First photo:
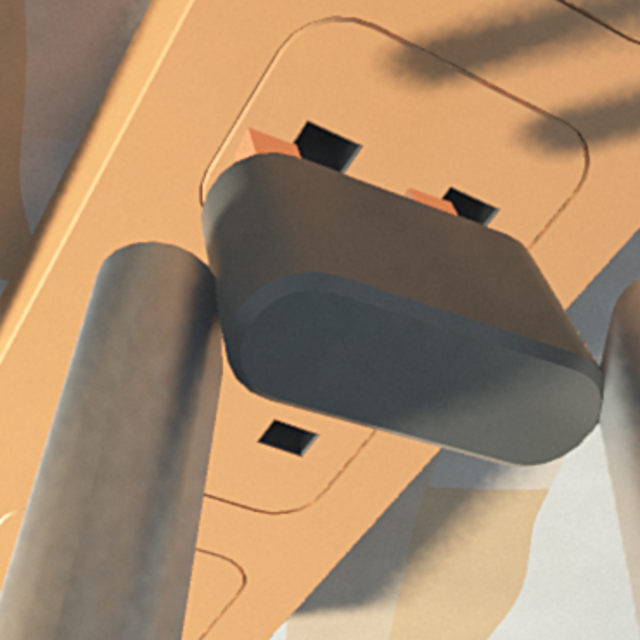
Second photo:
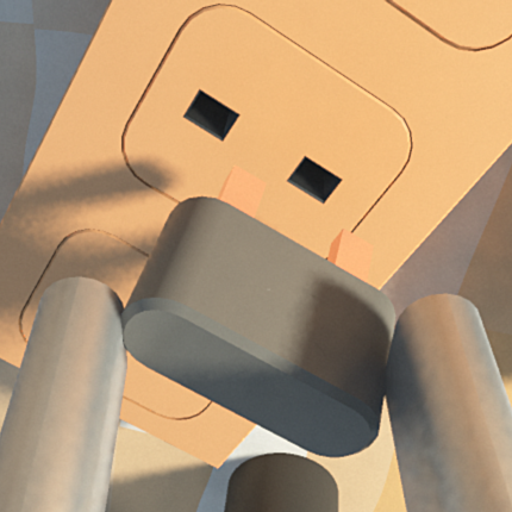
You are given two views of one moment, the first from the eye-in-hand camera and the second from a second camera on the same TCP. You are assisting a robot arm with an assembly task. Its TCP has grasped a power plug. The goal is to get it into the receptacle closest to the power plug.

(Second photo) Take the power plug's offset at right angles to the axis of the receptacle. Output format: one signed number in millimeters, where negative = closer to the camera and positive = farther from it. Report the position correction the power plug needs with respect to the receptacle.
-6.9
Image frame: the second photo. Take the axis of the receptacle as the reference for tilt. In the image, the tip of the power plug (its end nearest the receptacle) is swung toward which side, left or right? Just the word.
right
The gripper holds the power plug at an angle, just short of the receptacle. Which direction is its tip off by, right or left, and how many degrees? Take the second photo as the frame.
Right, 6 degrees
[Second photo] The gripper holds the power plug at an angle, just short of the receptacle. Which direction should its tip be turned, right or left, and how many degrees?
Left, 6 degrees
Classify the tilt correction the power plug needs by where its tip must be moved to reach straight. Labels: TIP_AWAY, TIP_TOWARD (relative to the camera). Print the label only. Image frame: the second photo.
TIP_AWAY
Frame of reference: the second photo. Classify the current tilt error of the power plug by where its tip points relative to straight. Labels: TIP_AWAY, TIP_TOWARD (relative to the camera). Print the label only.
TIP_TOWARD
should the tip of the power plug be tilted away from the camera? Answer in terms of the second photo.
yes
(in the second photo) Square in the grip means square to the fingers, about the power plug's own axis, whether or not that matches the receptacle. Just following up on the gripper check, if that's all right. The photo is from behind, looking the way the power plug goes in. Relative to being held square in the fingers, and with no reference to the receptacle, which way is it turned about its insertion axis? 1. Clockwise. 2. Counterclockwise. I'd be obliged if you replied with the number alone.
1
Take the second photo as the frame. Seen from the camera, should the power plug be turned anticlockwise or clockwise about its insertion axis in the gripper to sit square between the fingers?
Anticlockwise
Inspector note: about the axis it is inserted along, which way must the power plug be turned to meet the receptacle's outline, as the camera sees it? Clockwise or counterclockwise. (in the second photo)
clockwise
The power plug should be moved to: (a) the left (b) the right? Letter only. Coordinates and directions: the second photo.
a
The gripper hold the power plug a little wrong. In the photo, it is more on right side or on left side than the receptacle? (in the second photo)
Right side
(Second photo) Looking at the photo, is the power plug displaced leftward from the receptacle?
No
